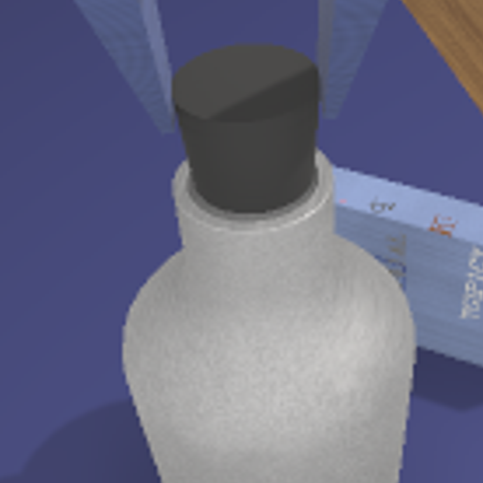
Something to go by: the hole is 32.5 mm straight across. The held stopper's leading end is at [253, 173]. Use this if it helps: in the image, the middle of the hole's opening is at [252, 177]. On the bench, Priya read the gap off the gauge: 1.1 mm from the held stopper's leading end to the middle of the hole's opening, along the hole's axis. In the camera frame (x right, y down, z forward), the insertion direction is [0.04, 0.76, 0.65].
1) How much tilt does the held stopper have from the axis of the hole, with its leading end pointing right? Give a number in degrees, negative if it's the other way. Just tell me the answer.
0
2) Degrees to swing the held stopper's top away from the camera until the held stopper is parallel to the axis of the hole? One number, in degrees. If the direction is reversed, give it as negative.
0
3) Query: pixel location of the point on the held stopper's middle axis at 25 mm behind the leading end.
[245, 86]
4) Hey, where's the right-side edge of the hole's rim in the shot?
[318, 171]
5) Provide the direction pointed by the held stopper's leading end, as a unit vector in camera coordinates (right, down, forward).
[0.04, 0.76, 0.65]
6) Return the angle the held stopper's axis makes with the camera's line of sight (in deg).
52 degrees
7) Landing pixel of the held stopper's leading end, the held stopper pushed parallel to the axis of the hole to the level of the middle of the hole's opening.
[254, 177]
